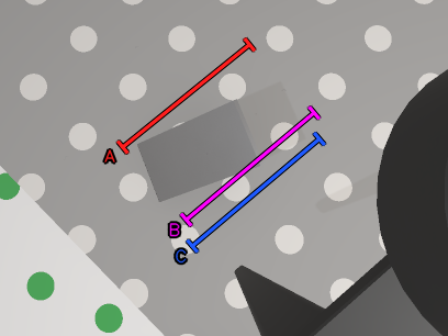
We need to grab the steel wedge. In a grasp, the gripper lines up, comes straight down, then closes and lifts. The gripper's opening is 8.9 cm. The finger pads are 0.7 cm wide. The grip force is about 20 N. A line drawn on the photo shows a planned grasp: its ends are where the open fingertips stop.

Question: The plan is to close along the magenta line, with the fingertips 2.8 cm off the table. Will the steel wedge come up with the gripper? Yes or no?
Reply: No
